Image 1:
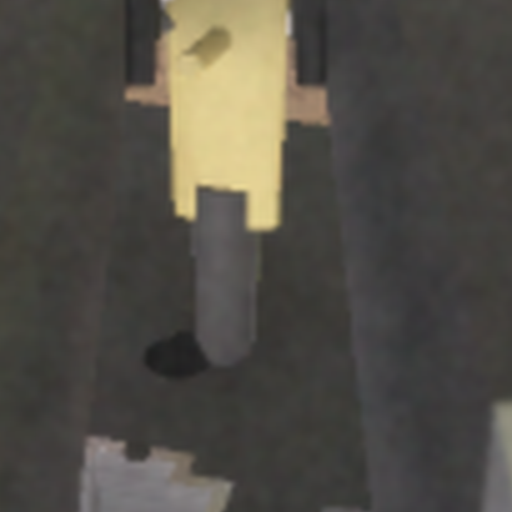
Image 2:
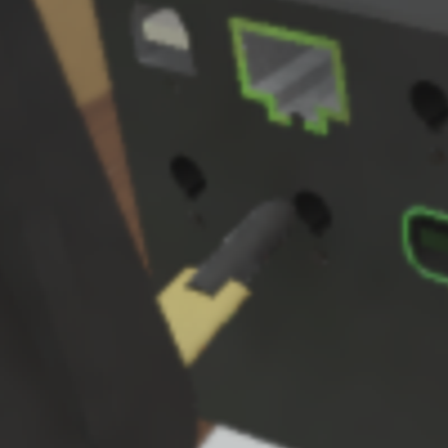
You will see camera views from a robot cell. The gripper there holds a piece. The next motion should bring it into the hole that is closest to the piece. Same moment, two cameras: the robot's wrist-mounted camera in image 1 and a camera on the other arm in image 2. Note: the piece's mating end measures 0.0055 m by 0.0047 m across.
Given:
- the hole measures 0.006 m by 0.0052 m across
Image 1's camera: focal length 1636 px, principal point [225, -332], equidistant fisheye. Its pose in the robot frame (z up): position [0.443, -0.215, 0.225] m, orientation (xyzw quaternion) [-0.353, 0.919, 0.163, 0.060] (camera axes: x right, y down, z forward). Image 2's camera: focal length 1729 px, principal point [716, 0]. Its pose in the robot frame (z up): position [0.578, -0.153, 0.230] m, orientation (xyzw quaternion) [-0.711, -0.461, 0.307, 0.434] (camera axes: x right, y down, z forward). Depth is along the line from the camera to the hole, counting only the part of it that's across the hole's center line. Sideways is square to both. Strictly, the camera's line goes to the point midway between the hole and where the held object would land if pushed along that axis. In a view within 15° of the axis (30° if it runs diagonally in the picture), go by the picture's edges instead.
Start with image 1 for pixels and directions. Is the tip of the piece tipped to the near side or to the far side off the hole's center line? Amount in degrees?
Near side, 9.9°
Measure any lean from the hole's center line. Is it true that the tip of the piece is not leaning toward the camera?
No
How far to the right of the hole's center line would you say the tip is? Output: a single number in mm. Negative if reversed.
4
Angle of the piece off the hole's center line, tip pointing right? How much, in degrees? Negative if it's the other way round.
0.3
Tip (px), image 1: [225, 357]
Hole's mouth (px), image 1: [177, 357]
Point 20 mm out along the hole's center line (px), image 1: [175, 144]
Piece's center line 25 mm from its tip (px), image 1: [226, 58]
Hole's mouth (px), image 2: [312, 210]
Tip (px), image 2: [284, 208]
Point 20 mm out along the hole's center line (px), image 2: [186, 308]
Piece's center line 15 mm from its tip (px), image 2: [200, 299]
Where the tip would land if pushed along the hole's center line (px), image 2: [286, 206]
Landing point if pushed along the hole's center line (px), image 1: [225, 361]
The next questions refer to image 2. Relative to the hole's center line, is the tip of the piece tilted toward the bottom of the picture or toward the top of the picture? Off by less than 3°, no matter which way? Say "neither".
Up
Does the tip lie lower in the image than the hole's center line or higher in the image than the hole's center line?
Higher
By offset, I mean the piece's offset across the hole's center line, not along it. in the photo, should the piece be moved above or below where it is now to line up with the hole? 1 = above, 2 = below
2
